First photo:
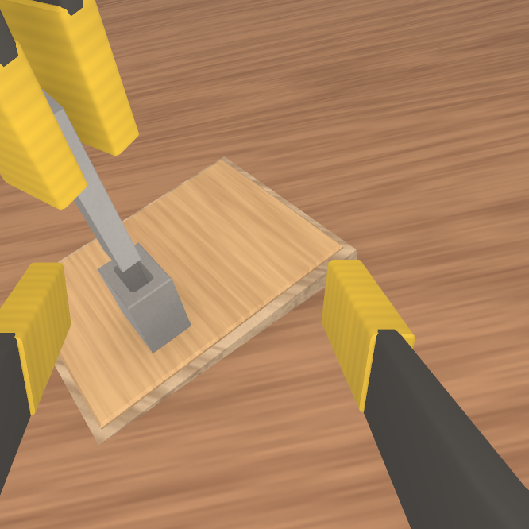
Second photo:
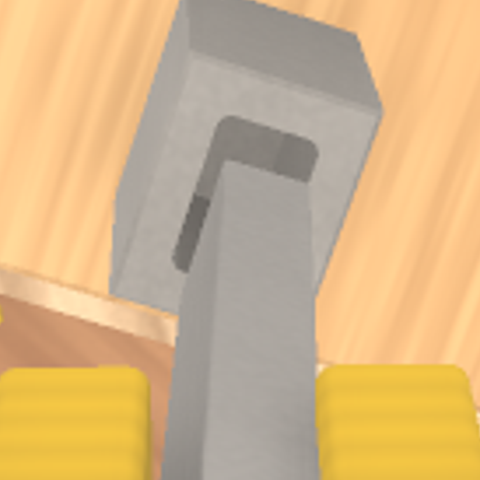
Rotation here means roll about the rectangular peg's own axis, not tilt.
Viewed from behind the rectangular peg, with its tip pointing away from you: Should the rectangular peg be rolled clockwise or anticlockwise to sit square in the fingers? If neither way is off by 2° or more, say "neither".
anticlockwise

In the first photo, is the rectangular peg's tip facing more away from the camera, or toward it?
away

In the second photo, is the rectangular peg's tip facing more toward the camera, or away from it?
away
